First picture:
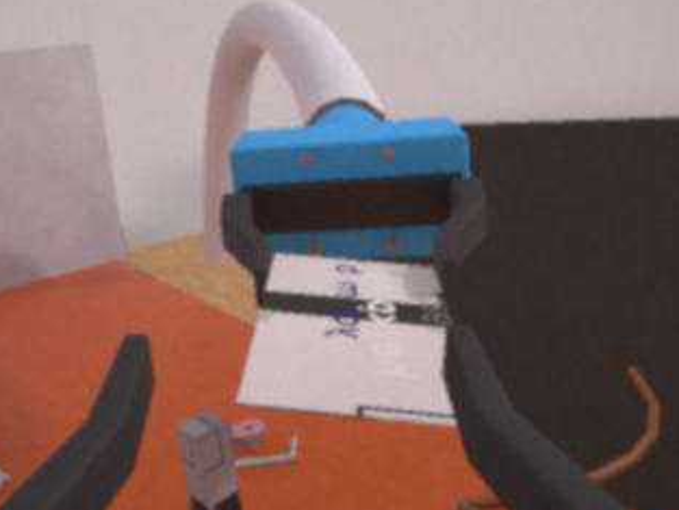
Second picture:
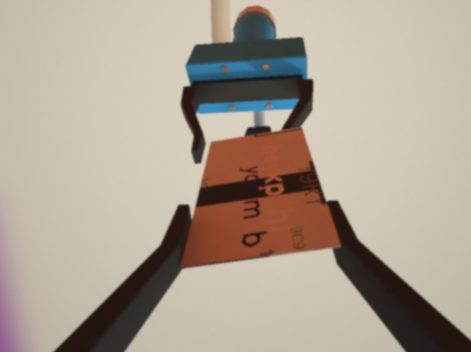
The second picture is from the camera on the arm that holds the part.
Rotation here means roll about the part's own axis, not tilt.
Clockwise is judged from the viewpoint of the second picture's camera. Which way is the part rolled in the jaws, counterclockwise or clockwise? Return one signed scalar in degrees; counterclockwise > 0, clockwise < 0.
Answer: 9

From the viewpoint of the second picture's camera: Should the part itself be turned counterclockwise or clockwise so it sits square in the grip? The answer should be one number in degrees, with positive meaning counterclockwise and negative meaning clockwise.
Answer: -9
